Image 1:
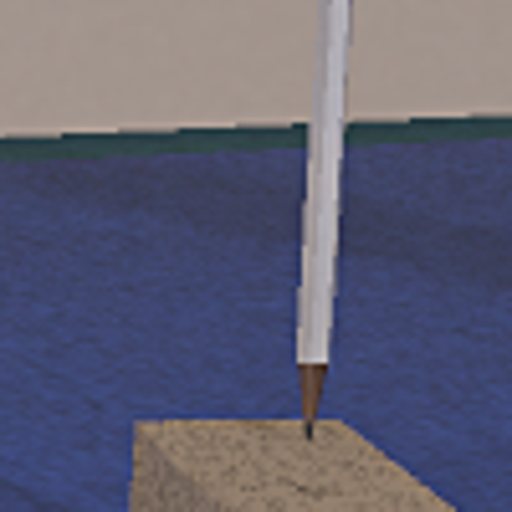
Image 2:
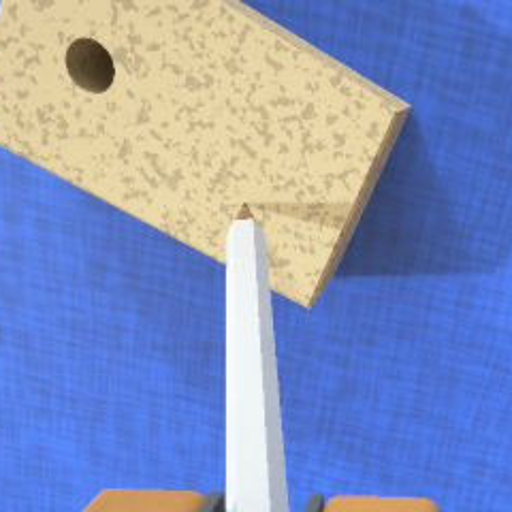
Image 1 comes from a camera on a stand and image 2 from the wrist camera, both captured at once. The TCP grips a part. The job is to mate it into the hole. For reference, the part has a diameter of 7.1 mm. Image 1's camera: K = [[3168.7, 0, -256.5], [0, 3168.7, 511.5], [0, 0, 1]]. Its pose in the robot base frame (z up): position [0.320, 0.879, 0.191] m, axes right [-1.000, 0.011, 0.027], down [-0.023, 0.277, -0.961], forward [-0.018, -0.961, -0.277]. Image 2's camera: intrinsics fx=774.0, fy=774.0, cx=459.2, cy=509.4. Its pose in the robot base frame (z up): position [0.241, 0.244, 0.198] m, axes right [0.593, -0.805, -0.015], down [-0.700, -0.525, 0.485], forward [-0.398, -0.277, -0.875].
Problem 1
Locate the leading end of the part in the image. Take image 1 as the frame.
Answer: (308, 442)

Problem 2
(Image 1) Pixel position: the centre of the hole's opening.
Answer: (320, 491)

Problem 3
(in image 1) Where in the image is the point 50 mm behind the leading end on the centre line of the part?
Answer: (323, 194)

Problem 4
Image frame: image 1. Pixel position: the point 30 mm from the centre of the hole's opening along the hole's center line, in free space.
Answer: (332, 336)

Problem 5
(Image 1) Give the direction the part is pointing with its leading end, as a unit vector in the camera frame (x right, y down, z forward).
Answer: [-0.07, 1.00, -0.05]

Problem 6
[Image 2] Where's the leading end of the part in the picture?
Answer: (244, 204)

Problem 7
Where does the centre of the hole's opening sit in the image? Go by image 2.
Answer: (90, 66)

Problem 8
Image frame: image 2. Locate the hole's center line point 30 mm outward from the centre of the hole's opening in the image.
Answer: (5, 62)

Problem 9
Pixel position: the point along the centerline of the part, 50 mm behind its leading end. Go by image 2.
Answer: (249, 325)

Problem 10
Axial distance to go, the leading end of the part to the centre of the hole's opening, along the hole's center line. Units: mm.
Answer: 0.3 mm

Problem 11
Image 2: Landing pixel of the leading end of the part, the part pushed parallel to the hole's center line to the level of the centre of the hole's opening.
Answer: (245, 204)

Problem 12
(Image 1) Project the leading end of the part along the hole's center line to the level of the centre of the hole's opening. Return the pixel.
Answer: (308, 443)

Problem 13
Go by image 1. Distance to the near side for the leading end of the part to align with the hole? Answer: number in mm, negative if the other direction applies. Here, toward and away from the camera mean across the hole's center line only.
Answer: 35.3

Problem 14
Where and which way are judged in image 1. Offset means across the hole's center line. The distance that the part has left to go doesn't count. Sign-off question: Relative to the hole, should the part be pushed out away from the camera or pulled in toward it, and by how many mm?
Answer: In toward the camera, 35.3 mm

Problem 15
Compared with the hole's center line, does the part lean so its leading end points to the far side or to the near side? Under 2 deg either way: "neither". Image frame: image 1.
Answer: near side

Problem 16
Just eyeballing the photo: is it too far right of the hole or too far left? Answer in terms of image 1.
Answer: It's too far left.

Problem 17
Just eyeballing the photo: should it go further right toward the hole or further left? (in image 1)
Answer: It should go further right.

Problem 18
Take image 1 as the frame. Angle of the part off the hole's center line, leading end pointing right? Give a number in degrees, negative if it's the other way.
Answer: 1.0

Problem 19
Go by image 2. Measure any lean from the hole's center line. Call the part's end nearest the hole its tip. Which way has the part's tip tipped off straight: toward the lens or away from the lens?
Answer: Away from the lens, by 11.3°.

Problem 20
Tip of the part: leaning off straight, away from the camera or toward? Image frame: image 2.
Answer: Away
